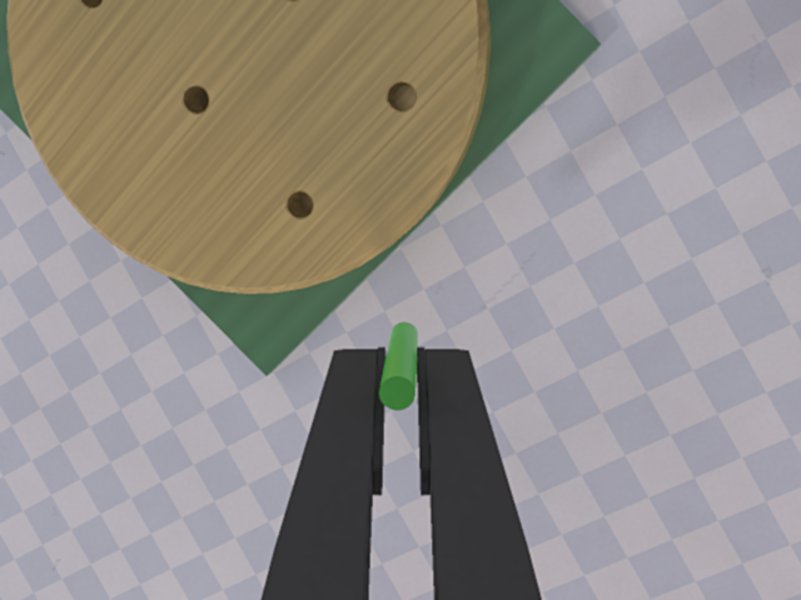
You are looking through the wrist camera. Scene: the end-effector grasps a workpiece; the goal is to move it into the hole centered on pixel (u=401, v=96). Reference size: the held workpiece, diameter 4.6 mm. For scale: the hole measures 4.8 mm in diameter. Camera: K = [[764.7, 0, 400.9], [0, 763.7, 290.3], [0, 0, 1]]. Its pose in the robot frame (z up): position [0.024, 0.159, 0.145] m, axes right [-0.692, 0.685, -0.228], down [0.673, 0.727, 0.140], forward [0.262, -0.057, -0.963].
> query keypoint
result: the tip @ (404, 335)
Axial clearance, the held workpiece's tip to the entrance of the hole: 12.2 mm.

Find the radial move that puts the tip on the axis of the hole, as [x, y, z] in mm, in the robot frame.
[-25.9, -29.1, 2.5]
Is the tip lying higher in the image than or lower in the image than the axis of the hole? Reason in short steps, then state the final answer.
Tip at (404, 335), hole at (401, 96)
Gap along the axis ≈ 12.2 mm
Pushed straight in, it lands at (415, 318)
Its miss has a component of 221.0 px down in the image
Scale that way ≈ 5.68 px/mm
Offset = 221.0 / 5.68 = 38.9 mm
Answer: Lower
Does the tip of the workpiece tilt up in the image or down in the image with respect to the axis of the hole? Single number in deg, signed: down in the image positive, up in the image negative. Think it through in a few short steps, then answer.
Tip at (404, 335)
20 mm back along its center line: (400, 371)
If it were straight, that would be at (380, 372)
The difference has a component of 1.6 px up in the image
At about 6.83 px/mm, that's 1.6 / 6.83 = 0.2 mm
Its rear end leans asin(0.2 / 20) = 1° that way, so its tip points down in the image
Answer: 1
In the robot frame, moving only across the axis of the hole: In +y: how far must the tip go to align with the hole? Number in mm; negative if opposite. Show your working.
Move right ≈ -2.6 mm, along [-0.70, 0.71, -0.06]
Move down in the image ≈ -38.9 mm, along [0.71, 0.70, -0.06]
y: -2.6 × 0.71 + -38.9 × 0.7 = -29.1 mm
Answer: -29.1
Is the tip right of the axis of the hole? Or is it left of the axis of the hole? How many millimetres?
Right, 2.6 mm
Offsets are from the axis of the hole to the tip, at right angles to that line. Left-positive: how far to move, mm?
2.6 mm
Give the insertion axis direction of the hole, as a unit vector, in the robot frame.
[0.00, -0.08, -1.00]
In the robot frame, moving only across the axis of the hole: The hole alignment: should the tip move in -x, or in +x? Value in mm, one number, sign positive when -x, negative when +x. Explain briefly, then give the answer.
Move right ≈ -2.6 mm, along [-0.70, 0.71, -0.06]
Move down in the image ≈ -38.9 mm, along [0.71, 0.70, -0.06]
x: -2.6 × -0.7 + -38.9 × 0.71 = -25.8 mm
Answer: 25.8
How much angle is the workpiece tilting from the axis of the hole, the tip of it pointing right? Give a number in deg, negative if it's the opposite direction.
-8
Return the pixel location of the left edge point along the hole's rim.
(387, 96)
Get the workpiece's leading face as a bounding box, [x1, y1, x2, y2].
[390, 322, 418, 348]
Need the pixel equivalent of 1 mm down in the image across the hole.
6.0
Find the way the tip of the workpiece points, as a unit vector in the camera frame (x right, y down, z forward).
[0.03, -0.19, 0.98]
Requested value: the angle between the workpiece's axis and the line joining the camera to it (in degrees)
15 deg
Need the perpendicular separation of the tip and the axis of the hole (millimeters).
39.0 mm
